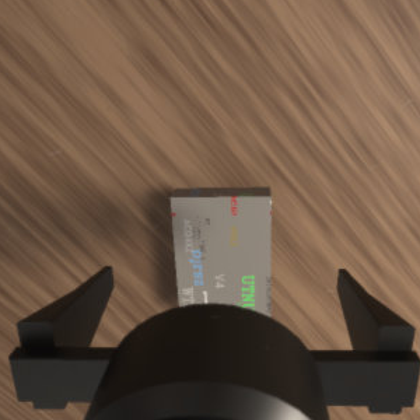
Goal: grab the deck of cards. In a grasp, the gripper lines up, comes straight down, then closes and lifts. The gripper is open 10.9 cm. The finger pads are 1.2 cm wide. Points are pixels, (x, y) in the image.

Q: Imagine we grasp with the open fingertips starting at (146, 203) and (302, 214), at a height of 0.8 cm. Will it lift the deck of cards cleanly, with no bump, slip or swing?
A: Yes.
